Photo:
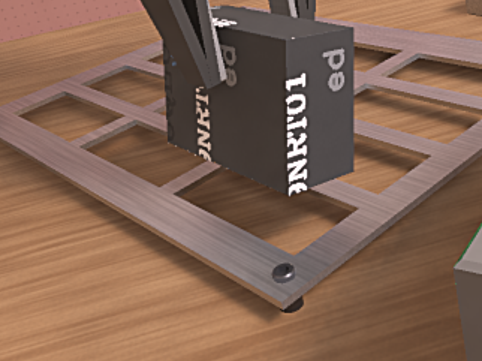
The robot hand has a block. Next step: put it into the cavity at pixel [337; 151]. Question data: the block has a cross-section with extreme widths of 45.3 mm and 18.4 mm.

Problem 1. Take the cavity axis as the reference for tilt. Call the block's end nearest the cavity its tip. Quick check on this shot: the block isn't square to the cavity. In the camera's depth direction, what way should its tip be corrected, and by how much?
Away from the camera, 7°

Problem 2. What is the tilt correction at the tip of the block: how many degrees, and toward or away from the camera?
7° away from the camera

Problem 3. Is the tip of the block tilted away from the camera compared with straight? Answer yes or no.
no

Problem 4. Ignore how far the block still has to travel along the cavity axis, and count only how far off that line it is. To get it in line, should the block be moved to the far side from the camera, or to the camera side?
To the far side from the camera, 14.8 mm.

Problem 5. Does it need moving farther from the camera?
Yes.

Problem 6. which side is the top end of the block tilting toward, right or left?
right

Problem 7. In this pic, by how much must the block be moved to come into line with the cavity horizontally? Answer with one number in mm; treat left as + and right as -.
-19.3 mm
